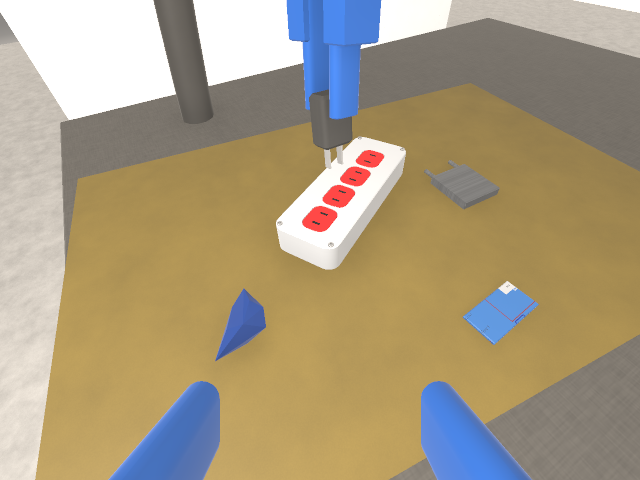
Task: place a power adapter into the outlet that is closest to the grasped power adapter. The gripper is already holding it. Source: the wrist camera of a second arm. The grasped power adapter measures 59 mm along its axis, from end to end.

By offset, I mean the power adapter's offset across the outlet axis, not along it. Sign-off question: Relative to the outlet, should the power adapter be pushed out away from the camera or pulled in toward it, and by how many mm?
In toward the camera, 3.9 mm
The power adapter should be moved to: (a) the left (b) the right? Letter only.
b
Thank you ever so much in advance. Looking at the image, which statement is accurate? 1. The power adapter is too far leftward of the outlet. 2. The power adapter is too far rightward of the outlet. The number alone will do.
1
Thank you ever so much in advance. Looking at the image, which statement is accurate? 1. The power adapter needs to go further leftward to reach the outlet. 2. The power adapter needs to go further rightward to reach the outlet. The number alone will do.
2
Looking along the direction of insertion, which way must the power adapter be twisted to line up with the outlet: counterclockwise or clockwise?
counterclockwise
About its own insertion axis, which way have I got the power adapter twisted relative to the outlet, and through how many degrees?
Clockwise, through 23 degrees.
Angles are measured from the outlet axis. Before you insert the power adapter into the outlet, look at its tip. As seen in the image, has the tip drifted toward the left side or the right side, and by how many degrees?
The right side, 3 degrees
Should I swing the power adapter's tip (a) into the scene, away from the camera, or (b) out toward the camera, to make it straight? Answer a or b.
a
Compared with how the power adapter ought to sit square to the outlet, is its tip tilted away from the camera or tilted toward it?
Toward it
